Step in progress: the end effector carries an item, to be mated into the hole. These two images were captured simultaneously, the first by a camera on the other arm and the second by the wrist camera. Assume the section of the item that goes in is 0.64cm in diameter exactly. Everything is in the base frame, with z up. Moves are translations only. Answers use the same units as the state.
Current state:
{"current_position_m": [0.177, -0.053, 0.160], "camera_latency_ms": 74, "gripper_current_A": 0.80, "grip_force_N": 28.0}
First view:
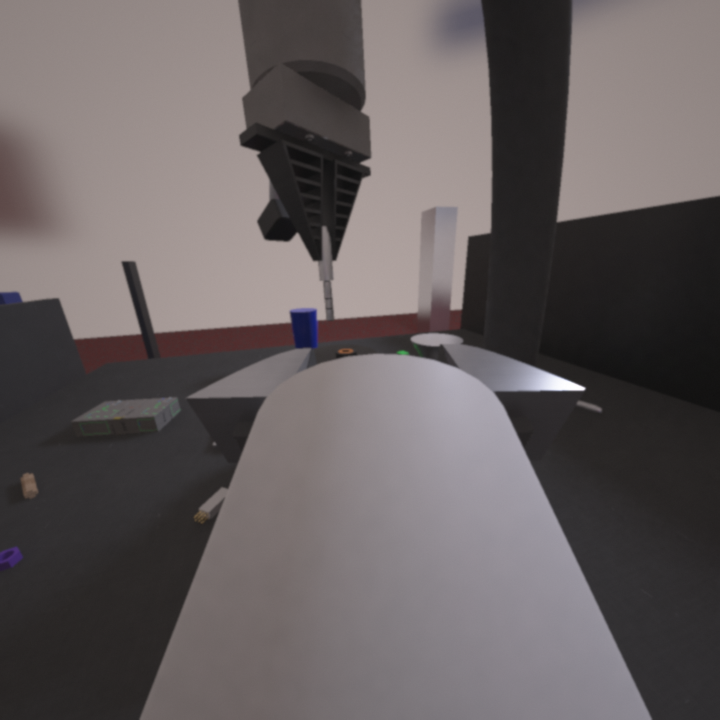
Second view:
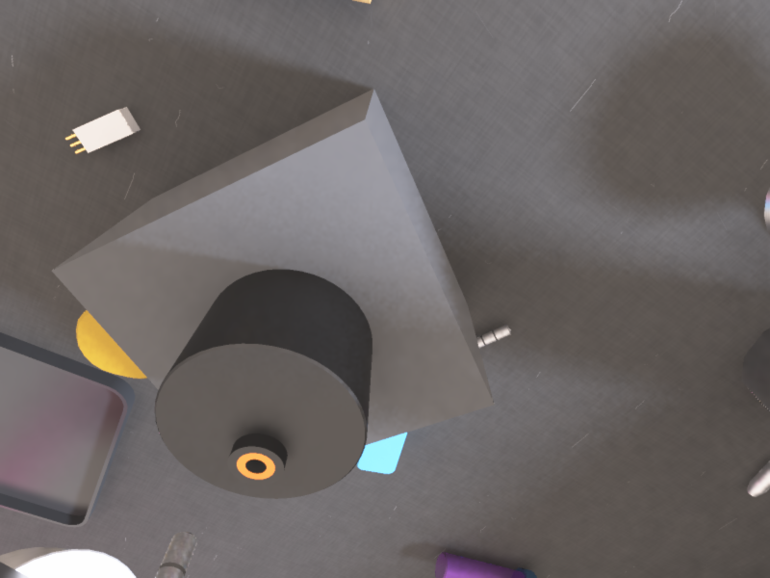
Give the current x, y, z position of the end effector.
[0.177, -0.053, 0.160]
